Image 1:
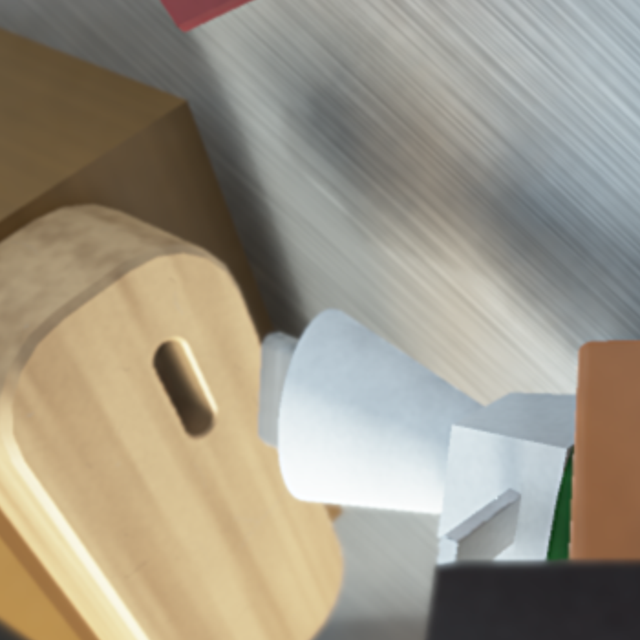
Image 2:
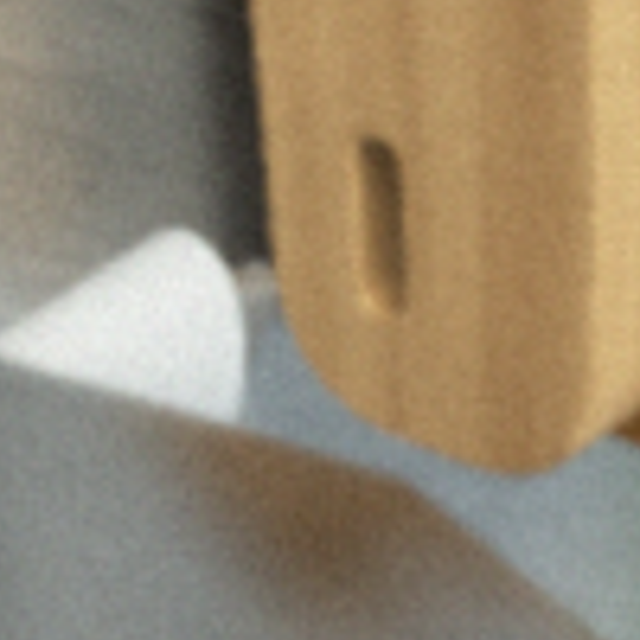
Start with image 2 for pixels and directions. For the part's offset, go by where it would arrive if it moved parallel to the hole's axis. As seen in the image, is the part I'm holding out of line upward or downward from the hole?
downward
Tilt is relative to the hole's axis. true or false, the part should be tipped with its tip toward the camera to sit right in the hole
false
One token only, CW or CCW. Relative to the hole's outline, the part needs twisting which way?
CCW
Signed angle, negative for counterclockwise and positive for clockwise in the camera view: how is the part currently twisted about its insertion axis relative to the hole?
27°
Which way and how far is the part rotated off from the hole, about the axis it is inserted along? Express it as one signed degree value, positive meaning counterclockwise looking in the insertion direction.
-27°
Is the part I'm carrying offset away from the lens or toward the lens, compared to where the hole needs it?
It's offset away from the lens.
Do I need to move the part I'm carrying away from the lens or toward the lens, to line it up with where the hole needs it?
I need to move it toward the lens.
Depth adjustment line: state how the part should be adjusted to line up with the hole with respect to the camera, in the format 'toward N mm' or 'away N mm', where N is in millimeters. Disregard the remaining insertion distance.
toward 4.1 mm
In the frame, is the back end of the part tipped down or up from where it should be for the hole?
up
